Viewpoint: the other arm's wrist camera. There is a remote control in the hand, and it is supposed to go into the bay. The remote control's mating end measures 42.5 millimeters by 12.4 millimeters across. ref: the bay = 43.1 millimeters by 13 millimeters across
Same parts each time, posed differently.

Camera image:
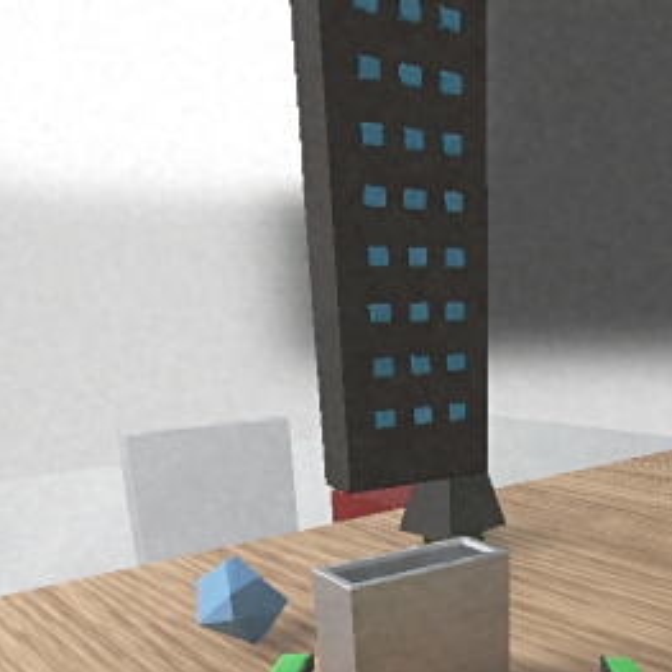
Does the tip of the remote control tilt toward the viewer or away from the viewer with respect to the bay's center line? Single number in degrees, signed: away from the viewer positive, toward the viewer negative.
0.1
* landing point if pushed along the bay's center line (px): (413, 559)

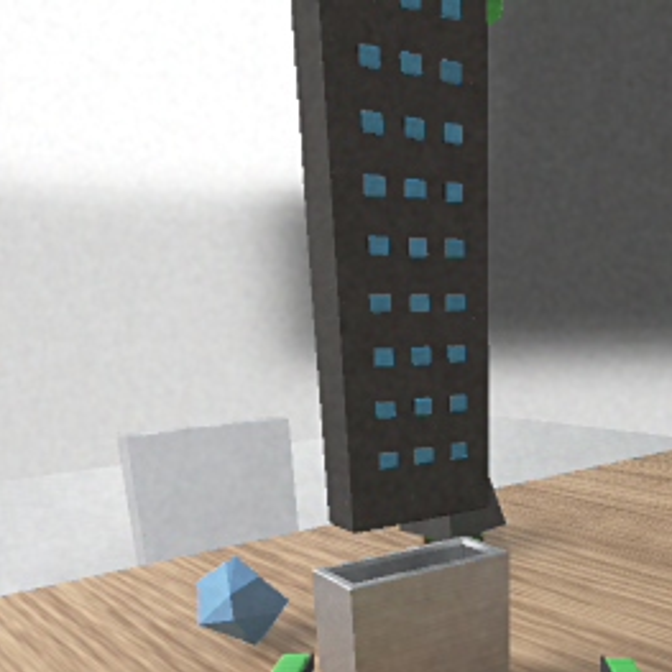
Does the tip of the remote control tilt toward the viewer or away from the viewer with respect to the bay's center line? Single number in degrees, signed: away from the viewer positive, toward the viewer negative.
0.0
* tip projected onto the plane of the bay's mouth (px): (413, 559)

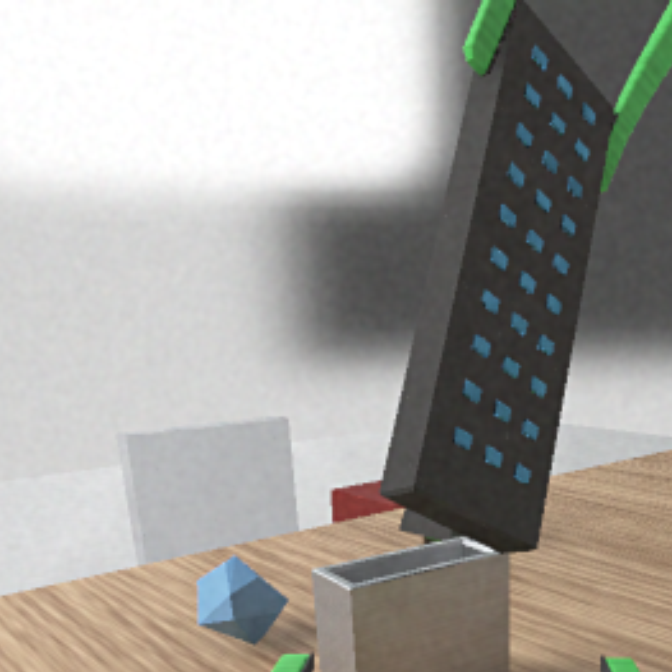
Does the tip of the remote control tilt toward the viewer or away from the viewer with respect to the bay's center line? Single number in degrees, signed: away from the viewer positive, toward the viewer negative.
-32.2
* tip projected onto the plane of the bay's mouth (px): (462, 580)

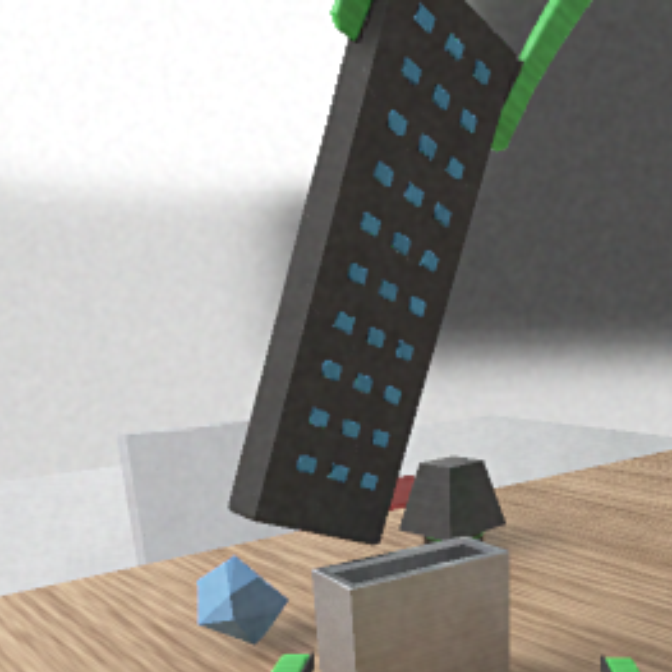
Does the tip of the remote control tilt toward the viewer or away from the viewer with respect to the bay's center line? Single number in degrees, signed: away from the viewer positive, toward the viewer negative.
-10.3
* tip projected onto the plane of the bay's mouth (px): (309, 557)

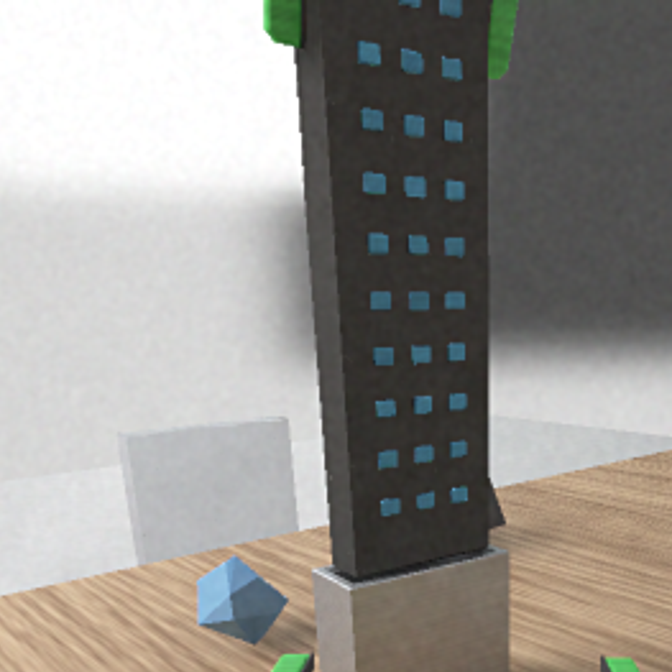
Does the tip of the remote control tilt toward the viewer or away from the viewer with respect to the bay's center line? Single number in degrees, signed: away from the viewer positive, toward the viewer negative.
0.3
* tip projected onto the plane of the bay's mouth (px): (413, 559)

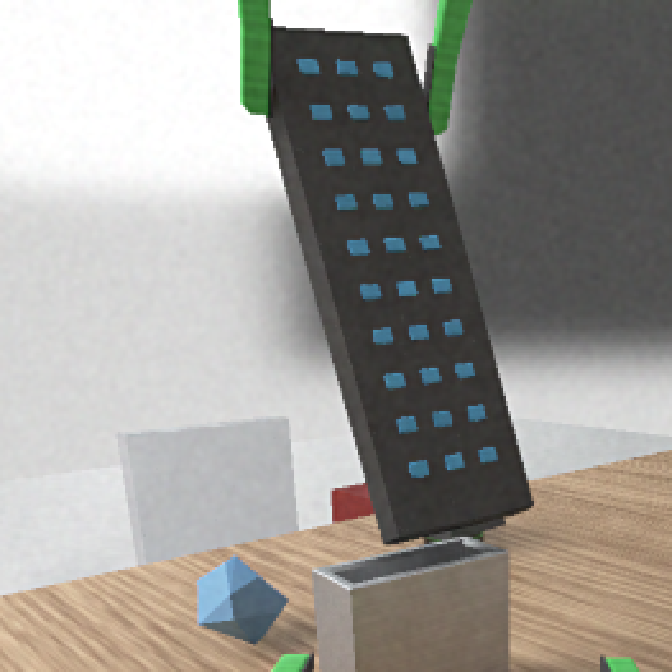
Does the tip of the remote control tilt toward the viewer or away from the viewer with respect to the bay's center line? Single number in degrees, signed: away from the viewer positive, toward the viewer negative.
-19.0
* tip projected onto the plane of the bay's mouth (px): (461, 548)

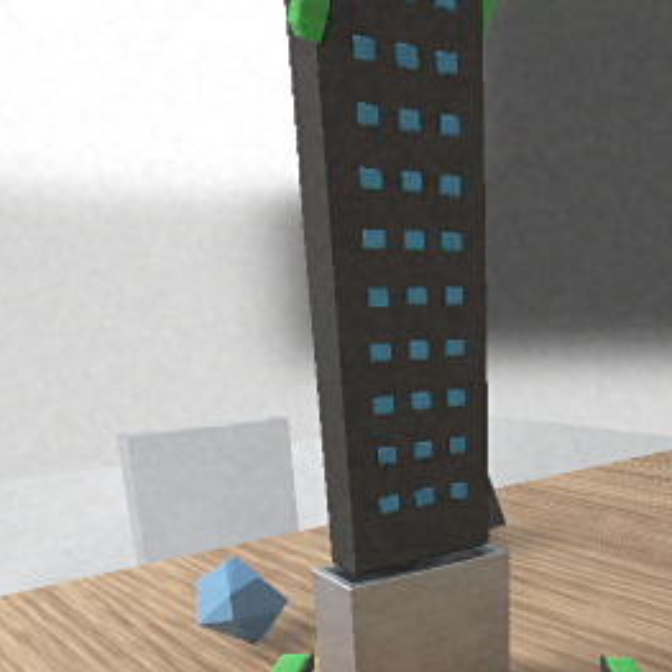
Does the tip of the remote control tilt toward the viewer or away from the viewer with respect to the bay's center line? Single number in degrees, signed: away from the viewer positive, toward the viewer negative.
0.3
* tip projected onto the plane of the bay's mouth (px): (413, 559)

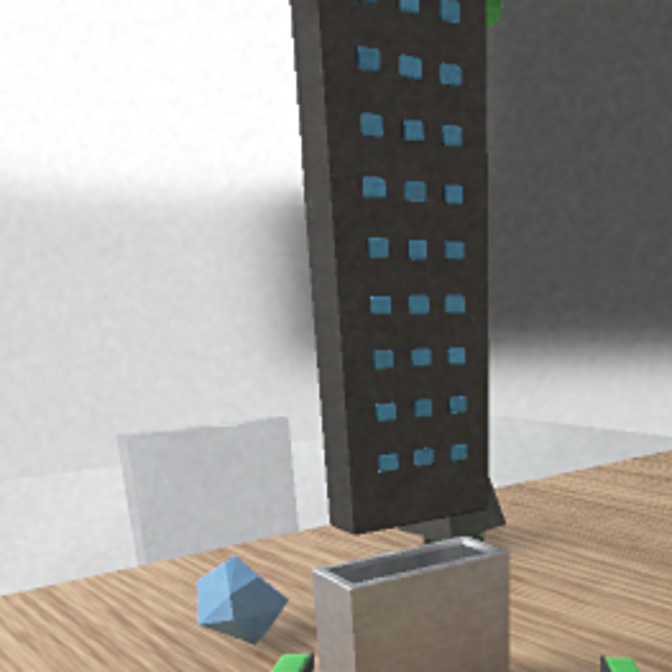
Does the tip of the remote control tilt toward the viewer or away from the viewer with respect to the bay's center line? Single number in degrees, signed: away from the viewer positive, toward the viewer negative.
-0.2
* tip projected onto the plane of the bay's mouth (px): (414, 559)
